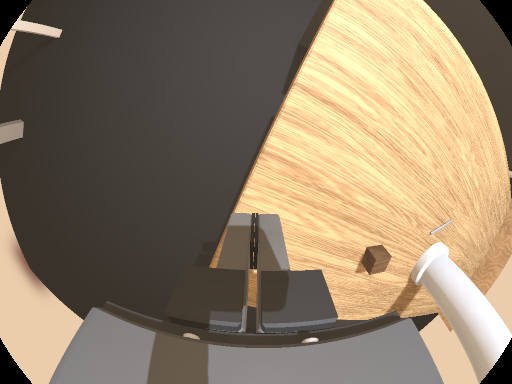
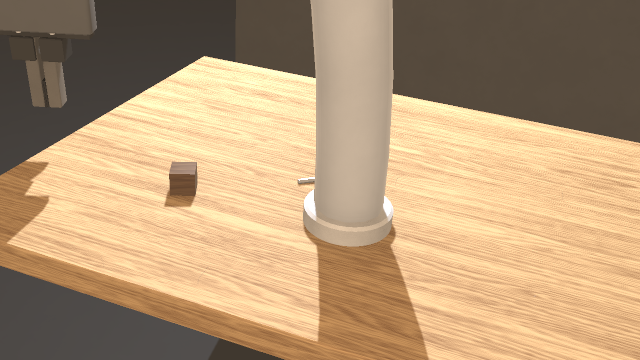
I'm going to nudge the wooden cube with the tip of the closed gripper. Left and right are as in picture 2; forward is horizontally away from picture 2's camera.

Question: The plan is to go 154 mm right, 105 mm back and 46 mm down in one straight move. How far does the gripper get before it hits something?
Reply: About 163 mm
